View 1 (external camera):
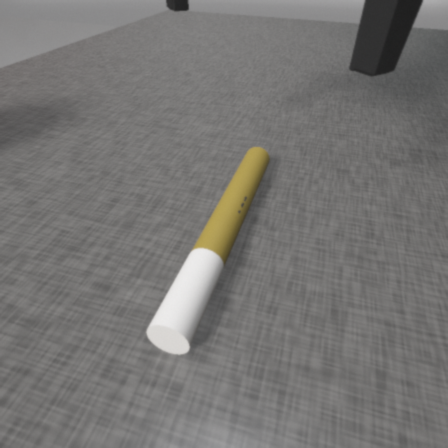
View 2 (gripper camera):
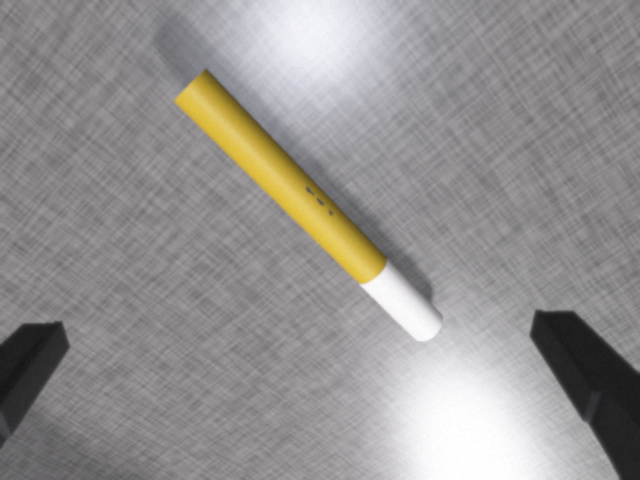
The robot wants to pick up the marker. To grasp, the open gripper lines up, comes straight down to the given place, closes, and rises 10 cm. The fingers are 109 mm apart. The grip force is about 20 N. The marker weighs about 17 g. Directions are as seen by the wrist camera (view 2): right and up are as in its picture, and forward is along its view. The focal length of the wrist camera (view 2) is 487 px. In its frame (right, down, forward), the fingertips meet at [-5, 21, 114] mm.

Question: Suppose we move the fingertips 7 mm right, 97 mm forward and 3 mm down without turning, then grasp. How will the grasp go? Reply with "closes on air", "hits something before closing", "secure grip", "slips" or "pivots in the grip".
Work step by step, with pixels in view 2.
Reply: Open fingertips: [198, 296] and [449, 290]
Their height above the table: 6 mm
Way in: clear.
The fingers overlap it by 10 mm from their tips.
Width at the pads: 22 mm
Once gripped, the pads press on it about 10° from head-on.
Weight: about 17 g
Center of mass: [324, 221], 47 mm horizontally from the middle of where it's gripped
The pads can hold that.
Answer: secure grip

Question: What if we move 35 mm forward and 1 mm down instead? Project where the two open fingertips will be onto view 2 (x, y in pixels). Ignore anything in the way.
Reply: [127, 315] and [481, 307]

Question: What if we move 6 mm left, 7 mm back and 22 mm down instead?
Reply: [22, 439] and [519, 426]
